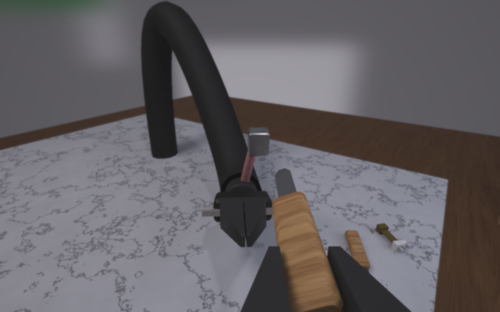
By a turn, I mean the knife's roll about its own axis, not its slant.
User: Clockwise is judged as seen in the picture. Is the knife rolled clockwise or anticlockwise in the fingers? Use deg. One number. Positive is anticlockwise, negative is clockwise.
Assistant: 19.4
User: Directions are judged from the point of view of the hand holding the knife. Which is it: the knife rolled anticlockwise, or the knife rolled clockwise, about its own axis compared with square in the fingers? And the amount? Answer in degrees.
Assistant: Anticlockwise, 19.4°
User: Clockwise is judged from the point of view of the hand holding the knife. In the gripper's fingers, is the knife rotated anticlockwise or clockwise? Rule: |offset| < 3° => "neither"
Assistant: Anticlockwise
